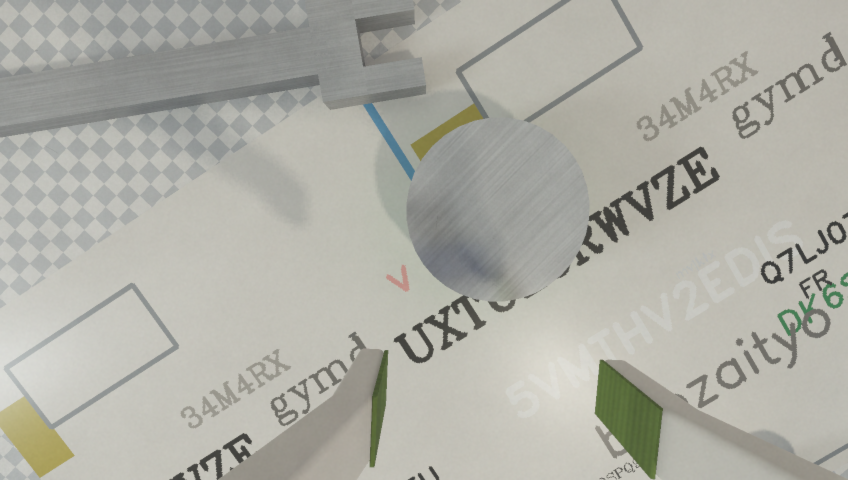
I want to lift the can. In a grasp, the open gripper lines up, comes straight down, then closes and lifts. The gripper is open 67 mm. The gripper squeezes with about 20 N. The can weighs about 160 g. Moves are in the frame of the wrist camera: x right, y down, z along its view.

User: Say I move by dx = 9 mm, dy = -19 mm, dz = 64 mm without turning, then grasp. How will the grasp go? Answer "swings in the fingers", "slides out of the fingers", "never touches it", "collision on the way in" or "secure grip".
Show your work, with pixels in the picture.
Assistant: Open fingertips: [419, 289] and [551, 295]
Their height above the table: 24 mm
Way in: clear.
The fingers overlap it by 11 mm from their tips.
They meet a corner or a slope.
That's too steep for friction to hold.
Answer: slides out of the fingers

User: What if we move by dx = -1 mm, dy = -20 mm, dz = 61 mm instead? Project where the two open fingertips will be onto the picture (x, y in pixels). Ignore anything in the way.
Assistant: [398, 287] and [533, 293]

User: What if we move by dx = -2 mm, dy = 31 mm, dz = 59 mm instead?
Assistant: [396, 391] and [533, 397]

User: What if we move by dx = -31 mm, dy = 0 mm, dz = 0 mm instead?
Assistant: [288, 377] and [498, 386]

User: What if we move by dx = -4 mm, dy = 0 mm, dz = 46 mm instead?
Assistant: [389, 336] and [536, 343]

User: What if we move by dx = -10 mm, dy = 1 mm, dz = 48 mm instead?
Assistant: [375, 338] and [521, 344]

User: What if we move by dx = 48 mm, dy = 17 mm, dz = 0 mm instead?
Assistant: [536, 431] and [745, 440]
